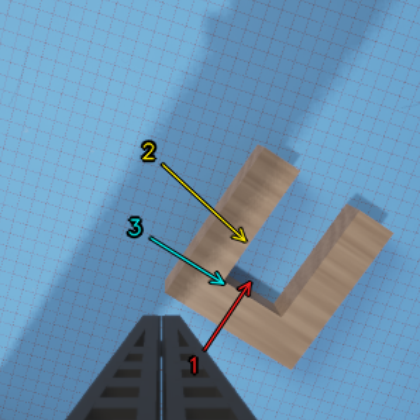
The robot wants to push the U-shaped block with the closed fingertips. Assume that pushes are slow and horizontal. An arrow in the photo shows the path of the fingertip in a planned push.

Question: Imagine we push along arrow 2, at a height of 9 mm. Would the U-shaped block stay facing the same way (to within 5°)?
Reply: Yes.
